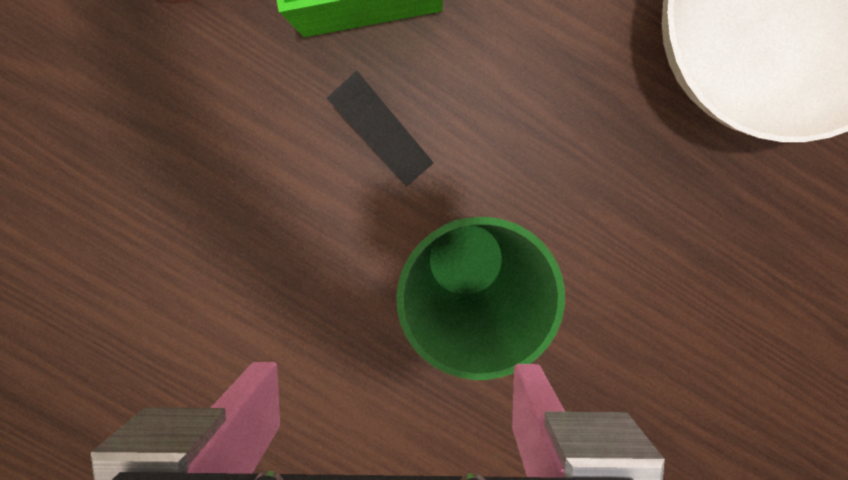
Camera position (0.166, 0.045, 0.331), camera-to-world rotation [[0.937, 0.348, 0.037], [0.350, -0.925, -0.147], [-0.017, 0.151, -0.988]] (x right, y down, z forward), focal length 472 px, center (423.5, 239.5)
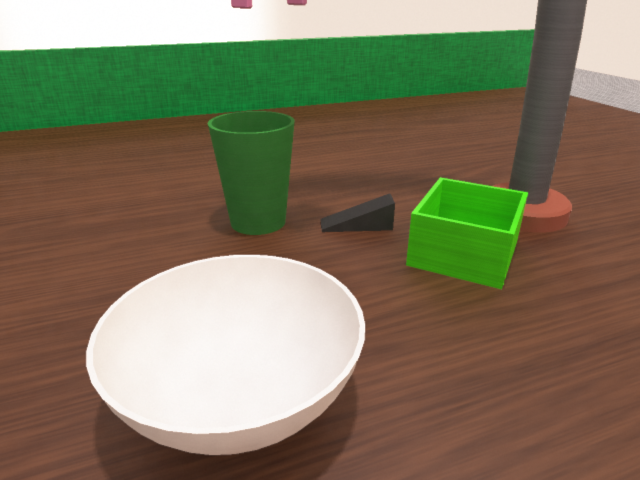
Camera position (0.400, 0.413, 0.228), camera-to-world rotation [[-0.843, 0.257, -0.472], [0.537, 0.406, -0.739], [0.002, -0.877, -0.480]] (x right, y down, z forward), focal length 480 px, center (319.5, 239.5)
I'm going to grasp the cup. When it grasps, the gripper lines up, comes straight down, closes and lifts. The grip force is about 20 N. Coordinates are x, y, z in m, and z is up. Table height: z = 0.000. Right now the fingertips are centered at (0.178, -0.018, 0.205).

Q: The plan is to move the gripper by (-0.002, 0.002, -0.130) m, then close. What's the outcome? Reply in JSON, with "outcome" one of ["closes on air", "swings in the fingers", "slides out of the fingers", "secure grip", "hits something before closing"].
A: {"outcome": "secure grip"}

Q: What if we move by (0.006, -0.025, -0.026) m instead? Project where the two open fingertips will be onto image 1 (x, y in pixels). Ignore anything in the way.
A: (299, 424) and (488, 427)

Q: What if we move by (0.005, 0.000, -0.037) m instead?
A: (325, 348) and (506, 350)

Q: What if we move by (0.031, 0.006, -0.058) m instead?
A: (401, 338) and (563, 339)
